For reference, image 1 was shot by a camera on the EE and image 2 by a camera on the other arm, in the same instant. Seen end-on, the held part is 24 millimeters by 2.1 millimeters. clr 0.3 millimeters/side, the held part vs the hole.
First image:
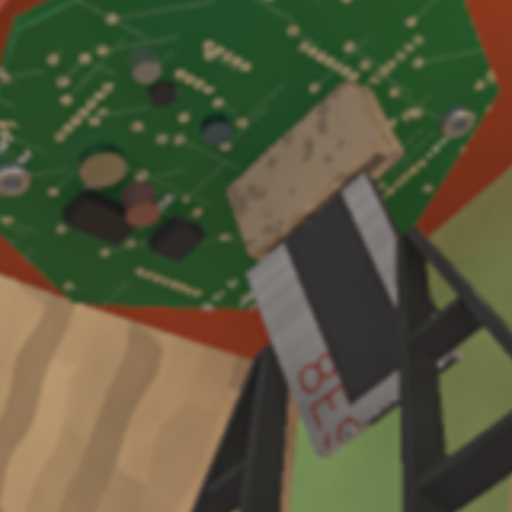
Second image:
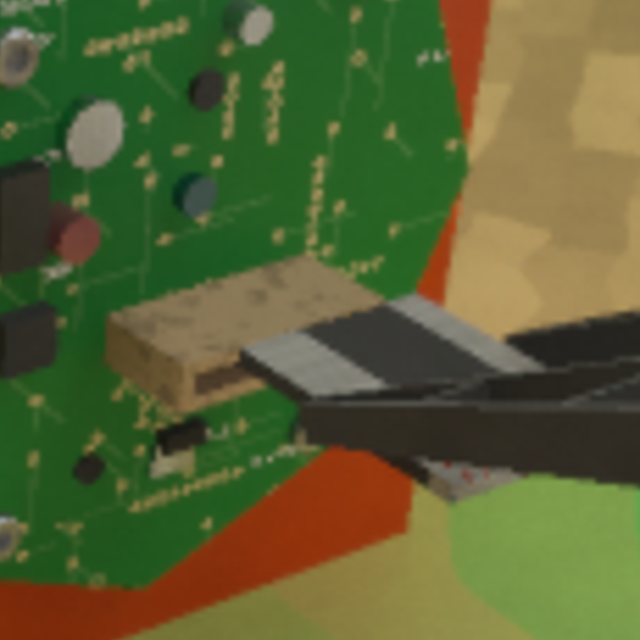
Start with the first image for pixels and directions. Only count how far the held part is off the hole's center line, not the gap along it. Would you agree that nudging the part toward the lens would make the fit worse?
Yes
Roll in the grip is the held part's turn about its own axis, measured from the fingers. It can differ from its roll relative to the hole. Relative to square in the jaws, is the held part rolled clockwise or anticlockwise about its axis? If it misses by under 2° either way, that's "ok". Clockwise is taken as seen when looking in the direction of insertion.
ok
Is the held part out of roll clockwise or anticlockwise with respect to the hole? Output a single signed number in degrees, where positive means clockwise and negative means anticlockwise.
1.2
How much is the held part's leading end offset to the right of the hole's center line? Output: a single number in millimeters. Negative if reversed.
-3.4
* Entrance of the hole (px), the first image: [325, 206]
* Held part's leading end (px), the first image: [308, 226]
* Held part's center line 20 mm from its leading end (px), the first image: [356, 336]
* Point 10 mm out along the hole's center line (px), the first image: [346, 256]
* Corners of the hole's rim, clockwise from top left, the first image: [264, 251], [377, 151], [389, 157], [276, 256]
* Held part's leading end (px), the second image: [326, 328]
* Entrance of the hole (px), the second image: [284, 356]
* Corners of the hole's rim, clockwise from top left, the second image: [194, 375], [372, 317], [369, 339], [192, 397]
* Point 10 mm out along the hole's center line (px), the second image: [345, 394]
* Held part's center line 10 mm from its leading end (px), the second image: [391, 367]
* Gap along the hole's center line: 6.4 mm
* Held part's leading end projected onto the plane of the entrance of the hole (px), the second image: [288, 304]
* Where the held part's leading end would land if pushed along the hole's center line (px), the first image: [295, 194]
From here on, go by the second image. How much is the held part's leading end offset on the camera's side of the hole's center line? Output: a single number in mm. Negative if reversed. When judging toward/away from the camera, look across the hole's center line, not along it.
4.1
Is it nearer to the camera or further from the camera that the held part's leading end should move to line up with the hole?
Further
